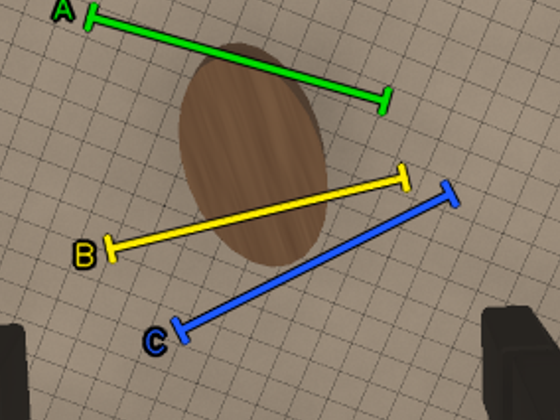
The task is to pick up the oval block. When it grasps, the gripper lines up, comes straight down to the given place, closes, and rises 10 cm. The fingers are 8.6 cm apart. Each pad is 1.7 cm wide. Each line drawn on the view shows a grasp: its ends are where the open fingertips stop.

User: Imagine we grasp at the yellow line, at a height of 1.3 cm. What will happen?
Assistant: It's held firmly, and lifts cleanly.
